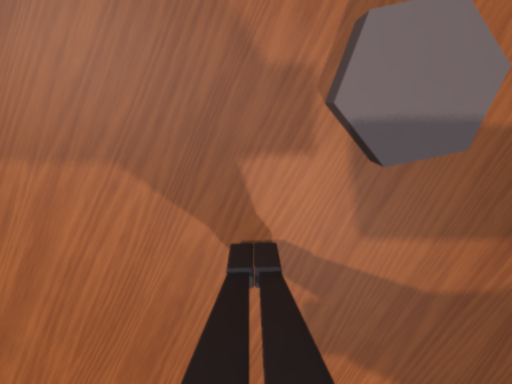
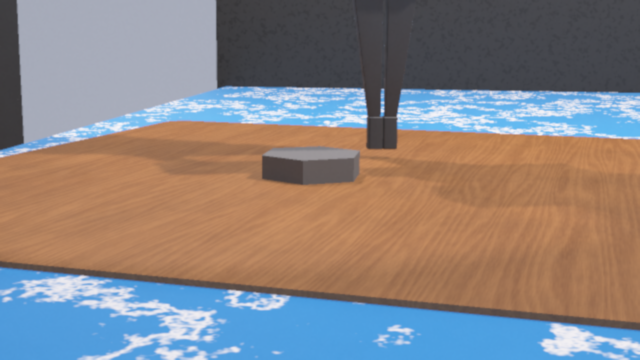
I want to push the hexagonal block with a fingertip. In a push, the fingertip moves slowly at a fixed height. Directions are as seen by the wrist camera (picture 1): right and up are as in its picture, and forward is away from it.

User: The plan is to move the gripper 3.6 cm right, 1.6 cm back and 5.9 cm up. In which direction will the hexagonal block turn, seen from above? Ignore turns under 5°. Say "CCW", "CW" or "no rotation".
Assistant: CW
